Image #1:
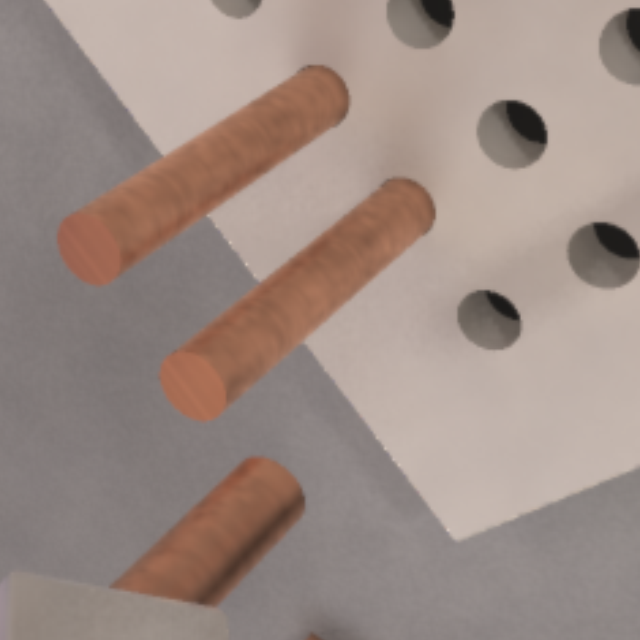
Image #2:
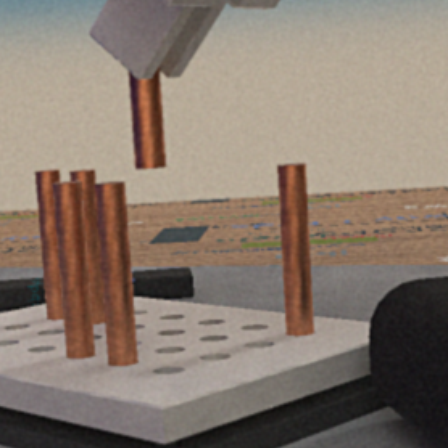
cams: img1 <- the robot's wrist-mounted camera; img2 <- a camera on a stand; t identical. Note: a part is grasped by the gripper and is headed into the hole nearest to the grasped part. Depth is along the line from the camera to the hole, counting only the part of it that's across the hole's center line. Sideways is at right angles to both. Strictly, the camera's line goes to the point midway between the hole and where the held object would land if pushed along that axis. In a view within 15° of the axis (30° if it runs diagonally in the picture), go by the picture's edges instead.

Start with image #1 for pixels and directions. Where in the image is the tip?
(269, 491)
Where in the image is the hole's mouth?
(488, 320)
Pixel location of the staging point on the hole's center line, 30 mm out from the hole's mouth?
(324, 493)
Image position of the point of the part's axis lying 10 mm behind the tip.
(190, 570)
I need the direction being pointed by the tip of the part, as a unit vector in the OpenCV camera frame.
[0.60, -0.46, 0.65]
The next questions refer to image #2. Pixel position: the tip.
(150, 167)
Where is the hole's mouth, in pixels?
(168, 370)
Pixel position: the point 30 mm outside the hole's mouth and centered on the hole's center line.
(157, 206)
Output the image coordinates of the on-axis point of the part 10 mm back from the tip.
(146, 112)
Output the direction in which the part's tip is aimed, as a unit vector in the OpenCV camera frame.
[0.07, 0.99, 0.16]
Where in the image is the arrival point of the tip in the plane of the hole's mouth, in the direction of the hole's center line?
(164, 365)
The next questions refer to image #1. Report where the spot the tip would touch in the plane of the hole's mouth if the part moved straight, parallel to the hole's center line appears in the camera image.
(484, 276)
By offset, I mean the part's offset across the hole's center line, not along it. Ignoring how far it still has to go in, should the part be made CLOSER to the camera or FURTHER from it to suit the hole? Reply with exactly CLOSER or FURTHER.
FURTHER
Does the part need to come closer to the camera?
No.
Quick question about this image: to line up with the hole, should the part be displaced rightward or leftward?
It should be displaced rightward.
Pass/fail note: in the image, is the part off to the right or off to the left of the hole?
Off to the left
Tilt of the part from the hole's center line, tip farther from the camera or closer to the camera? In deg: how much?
0 degrees
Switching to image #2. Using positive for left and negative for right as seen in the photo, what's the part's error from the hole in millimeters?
+0.7 mm
